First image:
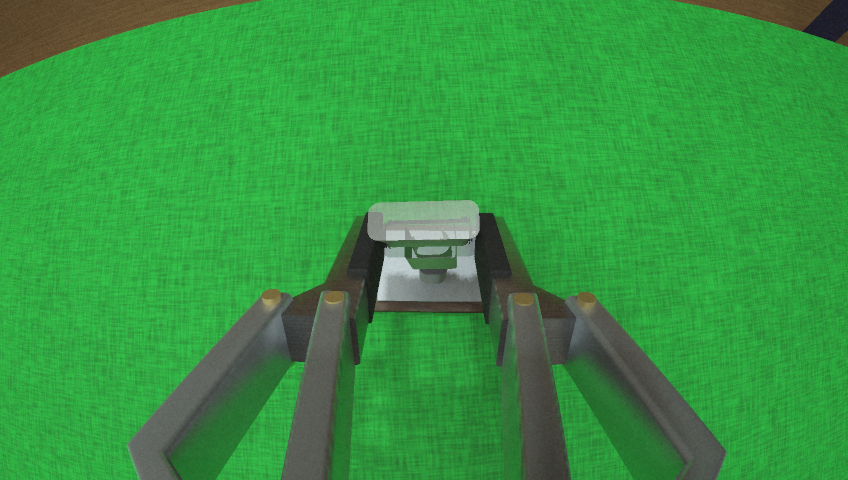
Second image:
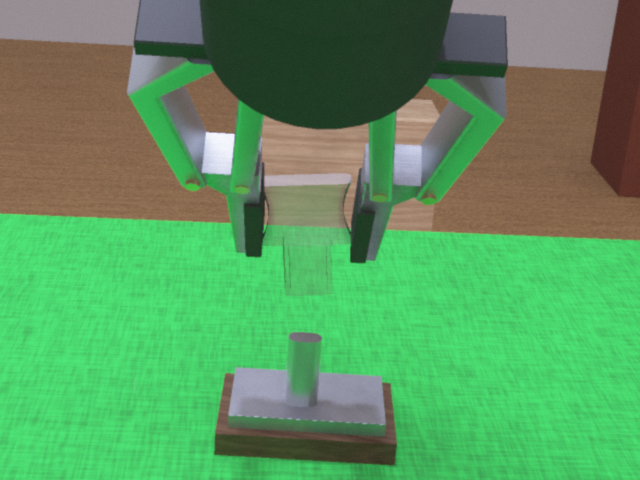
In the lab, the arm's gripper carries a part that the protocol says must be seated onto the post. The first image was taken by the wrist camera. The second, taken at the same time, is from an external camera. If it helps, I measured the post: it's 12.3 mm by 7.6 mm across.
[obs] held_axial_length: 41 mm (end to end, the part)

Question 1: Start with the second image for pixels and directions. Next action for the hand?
Swing the part's back end 5.6° to the right, pivoting on its lower end. Move the part 1 mm toward the viewer. Then guide it straight on.
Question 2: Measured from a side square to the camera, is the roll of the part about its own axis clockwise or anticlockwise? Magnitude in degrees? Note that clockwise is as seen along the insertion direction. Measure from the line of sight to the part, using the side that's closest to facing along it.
clockwise, 1.3°
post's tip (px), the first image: [433, 265]
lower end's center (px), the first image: [434, 253]
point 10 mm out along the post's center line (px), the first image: [433, 261]
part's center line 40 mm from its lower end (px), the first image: [423, 221]
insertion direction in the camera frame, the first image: [0.02, 0.25, 0.97]
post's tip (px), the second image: [305, 337]
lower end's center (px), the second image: [308, 288]
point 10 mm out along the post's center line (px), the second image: [307, 312]
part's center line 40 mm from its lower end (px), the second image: [305, 182]
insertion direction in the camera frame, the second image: [-0.07, 0.92, 0.39]
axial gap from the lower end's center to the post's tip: 19 mm
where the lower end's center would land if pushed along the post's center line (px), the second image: [305, 335]
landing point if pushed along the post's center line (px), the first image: [433, 262]
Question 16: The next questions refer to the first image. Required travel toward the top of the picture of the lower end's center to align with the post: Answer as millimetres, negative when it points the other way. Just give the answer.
-1
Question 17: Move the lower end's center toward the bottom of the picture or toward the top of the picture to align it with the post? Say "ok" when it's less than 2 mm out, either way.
ok
